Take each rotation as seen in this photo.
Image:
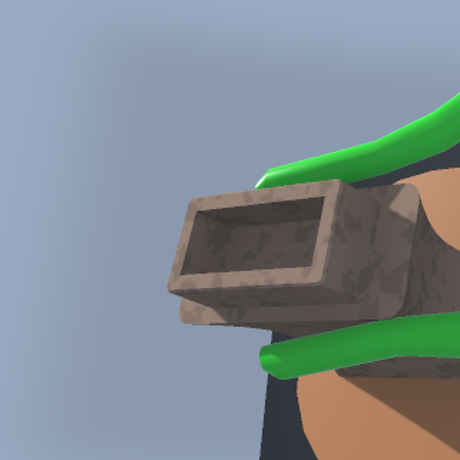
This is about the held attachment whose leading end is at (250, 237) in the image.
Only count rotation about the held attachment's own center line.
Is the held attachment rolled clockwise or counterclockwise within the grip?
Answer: clockwise
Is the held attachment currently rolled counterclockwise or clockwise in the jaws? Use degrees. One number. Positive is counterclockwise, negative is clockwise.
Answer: -13
